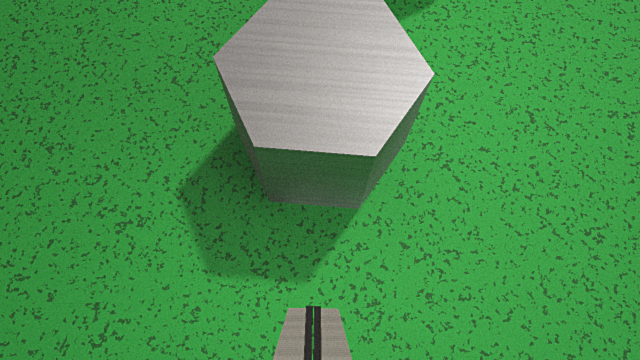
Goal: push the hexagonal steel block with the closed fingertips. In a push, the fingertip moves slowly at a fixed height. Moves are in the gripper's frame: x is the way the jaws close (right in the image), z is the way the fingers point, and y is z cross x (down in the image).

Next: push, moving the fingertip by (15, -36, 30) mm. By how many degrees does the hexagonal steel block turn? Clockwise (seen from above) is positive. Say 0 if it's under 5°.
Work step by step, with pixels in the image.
The push goes from (313, 321) to (372, 139).
In the image, it goes mostly up.
The center of mass is at (321, 105). Projected to the push's height, it's at (322, 77).
The push's line passes right of the center of mass.
Pushing up, right of the center of mass, turns it counterclockwise.
Answer: -12
